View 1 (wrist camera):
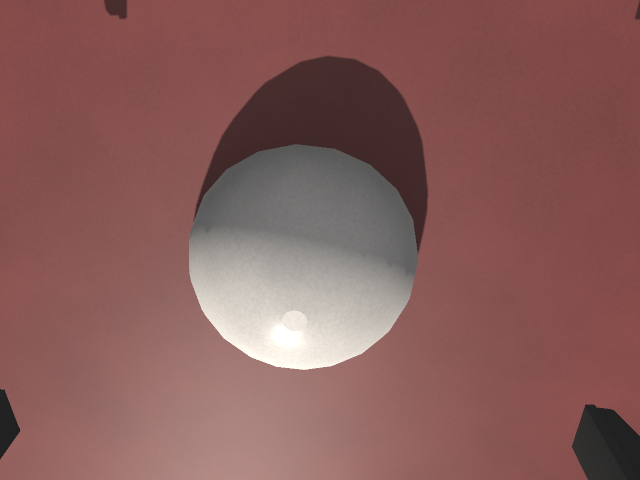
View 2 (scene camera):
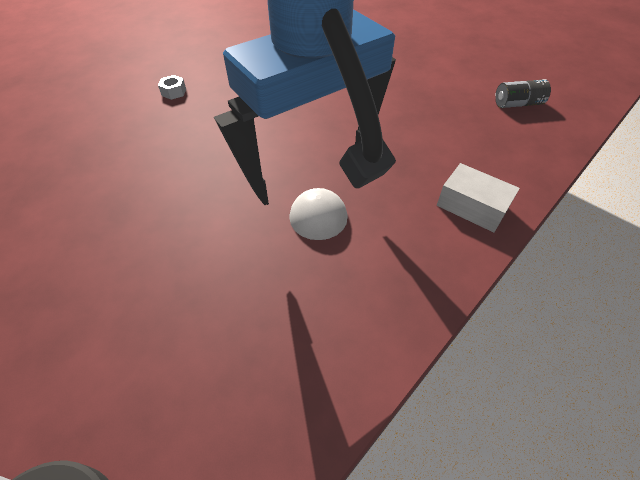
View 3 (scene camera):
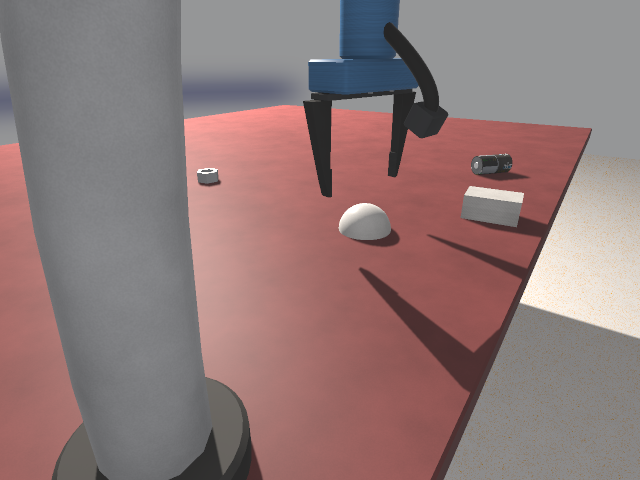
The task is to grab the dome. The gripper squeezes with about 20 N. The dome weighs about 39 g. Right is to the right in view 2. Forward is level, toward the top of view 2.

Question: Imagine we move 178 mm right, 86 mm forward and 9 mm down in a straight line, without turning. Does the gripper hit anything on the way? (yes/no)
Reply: no
